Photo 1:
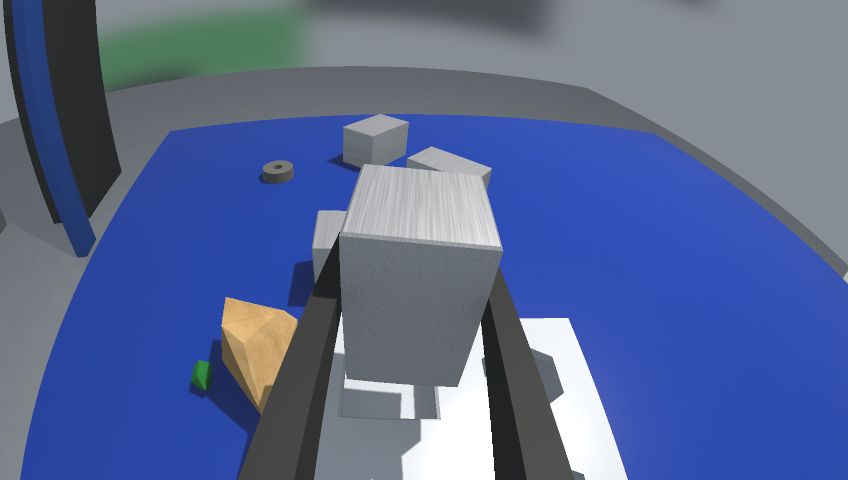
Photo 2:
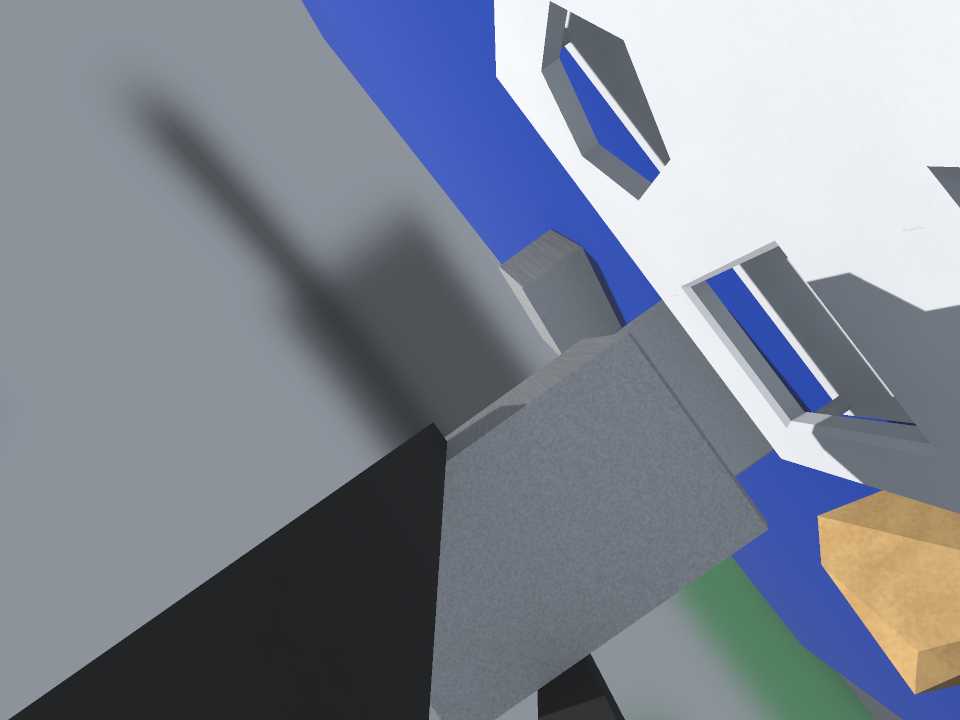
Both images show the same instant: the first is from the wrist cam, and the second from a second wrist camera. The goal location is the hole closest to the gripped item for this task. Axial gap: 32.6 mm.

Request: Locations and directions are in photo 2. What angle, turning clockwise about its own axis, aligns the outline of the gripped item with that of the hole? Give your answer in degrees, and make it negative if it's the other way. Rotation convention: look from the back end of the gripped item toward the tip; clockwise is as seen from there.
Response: -3
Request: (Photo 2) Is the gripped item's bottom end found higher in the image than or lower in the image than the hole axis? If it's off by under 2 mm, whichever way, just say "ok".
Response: higher
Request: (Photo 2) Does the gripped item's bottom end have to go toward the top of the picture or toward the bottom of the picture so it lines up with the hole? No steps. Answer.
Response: down
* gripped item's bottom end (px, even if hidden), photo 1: (404, 342)
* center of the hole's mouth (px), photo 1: (389, 377)
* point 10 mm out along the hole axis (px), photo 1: (390, 366)
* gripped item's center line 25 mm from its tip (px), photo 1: (408, 305)
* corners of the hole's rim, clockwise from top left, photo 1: (347, 339), (431, 343), (437, 417), (340, 414)
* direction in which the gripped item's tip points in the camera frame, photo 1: [-0.12, 0.80, 0.59]
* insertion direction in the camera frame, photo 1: [-0.12, 0.80, 0.59]
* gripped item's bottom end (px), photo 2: (660, 413)
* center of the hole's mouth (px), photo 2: (782, 353)
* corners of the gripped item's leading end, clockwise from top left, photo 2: (586, 339), (632, 334), (766, 521), (678, 467)
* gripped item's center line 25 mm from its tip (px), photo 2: (576, 472)
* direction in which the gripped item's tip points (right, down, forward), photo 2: [0.81, -0.58, -0.02]
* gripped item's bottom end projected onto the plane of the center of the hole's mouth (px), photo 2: (770, 335)
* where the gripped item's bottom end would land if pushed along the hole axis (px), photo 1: (399, 378)
